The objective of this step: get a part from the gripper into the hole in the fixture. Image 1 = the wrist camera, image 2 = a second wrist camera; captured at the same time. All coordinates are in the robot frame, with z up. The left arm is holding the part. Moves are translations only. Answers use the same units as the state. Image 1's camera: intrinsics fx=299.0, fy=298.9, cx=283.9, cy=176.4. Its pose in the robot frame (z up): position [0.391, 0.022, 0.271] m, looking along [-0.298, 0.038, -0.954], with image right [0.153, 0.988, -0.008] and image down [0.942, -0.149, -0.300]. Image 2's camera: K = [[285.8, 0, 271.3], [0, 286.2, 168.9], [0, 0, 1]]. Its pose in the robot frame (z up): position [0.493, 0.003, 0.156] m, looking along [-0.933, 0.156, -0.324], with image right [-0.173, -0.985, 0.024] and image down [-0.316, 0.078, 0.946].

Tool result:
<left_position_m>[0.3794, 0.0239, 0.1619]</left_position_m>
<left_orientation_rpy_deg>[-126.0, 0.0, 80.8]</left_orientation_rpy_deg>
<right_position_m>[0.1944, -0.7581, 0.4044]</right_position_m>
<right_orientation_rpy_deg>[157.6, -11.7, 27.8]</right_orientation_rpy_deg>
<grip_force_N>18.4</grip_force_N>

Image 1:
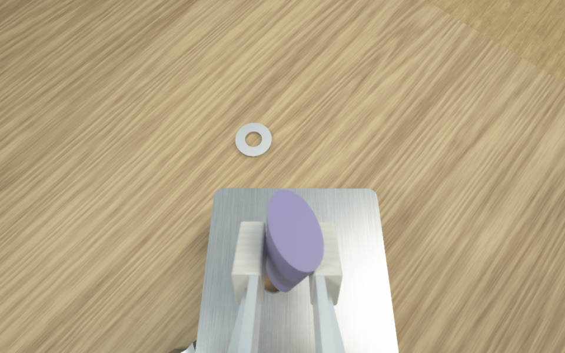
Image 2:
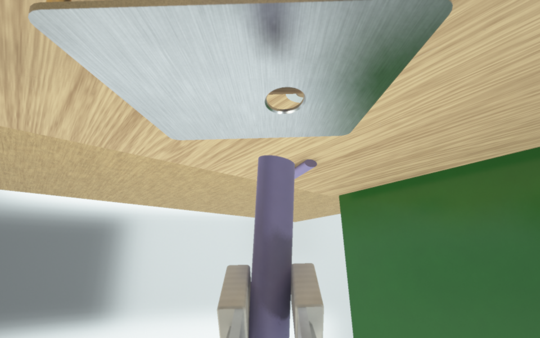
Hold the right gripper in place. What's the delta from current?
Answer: [0.0000, 0.0000, 0.0000]
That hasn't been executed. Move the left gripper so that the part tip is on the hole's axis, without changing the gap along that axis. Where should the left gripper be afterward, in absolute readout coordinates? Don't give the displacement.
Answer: [0.3748, 0.0204, 0.1613]
